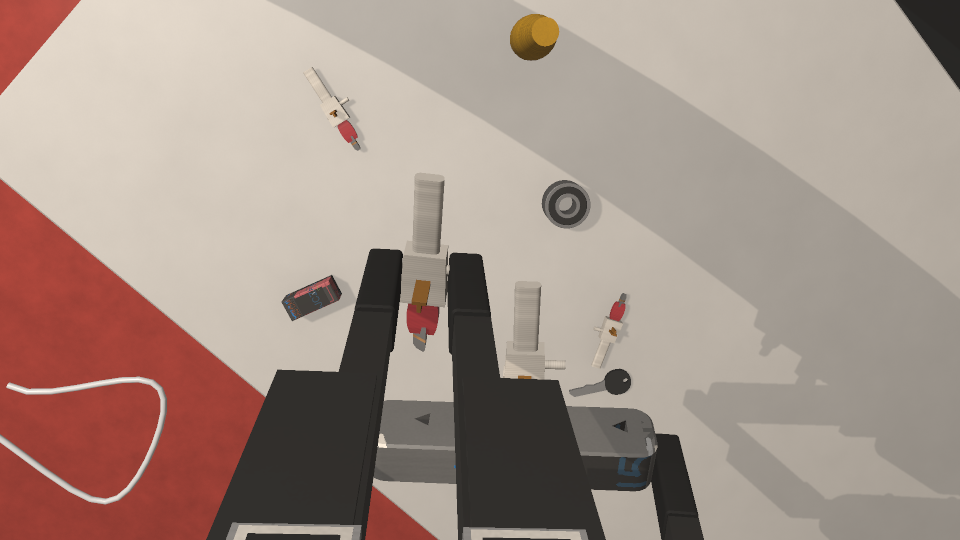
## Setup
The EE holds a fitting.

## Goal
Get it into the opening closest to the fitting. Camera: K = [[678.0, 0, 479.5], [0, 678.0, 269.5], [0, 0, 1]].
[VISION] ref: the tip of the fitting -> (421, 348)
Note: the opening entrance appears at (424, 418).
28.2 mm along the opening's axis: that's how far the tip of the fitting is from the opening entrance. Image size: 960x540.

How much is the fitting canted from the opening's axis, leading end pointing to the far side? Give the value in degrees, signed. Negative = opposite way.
7
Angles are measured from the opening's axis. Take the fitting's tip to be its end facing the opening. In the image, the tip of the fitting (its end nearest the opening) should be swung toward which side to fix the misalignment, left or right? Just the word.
right
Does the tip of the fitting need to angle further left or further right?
Further right
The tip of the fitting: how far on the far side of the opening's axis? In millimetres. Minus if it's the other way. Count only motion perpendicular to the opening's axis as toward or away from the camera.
0.7
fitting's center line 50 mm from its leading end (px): (428, 211)
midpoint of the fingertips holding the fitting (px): (425, 271)
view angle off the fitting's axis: 44°
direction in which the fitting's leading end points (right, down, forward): [-0.09, 0.77, 0.63]
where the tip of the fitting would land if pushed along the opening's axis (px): (425, 417)
